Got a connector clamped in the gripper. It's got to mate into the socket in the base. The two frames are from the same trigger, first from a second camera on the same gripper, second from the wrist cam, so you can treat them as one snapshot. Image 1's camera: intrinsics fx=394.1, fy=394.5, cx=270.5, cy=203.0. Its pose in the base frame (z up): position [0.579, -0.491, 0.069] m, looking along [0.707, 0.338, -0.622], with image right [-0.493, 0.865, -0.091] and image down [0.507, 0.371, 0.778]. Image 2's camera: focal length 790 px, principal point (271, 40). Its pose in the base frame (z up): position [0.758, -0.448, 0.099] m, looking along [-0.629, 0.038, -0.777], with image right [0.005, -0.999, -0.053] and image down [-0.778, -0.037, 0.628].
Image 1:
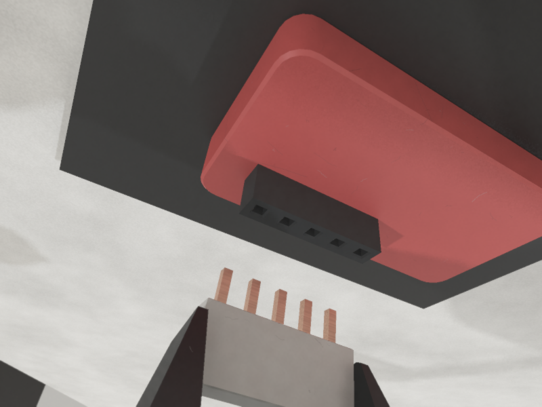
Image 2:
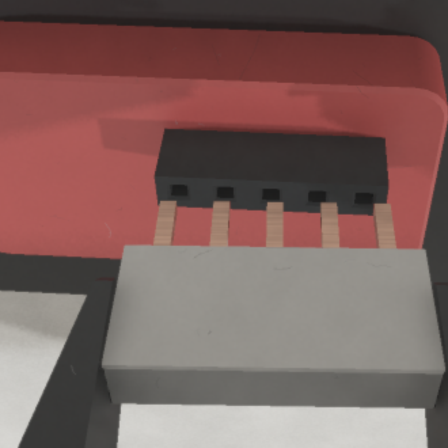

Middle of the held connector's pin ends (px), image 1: (281, 291)
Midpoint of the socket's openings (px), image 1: (312, 233)
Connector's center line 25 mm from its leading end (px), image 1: (268, 392)
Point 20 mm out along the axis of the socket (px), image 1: (310, 305)
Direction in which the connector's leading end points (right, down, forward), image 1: [0.13, -0.77, 0.63]
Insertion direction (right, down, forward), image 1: [0.09, -0.78, 0.62]
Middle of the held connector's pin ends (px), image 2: (275, 207)
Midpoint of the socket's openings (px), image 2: (270, 196)
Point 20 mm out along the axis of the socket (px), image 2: (263, 298)
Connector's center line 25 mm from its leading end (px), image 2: (273, 364)
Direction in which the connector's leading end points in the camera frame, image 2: [0.01, -0.62, 0.78]
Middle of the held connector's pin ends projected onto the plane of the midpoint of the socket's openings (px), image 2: (278, 147)
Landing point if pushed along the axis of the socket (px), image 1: (284, 251)

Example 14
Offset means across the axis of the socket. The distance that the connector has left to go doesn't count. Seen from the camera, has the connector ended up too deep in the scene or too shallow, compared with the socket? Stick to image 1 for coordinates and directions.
Too deep

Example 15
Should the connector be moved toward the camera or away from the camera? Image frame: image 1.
toward the camera

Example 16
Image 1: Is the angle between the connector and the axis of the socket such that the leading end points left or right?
Right

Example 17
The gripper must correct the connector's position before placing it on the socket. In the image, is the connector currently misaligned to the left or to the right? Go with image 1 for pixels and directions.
To the left

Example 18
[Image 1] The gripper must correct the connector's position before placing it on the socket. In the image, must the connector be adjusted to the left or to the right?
To the right

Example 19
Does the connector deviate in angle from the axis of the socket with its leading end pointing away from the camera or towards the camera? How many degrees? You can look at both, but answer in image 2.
Away, 1°

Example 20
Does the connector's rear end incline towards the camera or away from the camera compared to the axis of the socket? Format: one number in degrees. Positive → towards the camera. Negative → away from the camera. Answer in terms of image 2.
+1

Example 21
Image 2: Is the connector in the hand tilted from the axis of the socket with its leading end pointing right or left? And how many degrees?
Left, 2°

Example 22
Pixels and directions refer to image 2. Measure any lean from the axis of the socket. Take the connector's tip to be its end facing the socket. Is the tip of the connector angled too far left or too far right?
Too far left
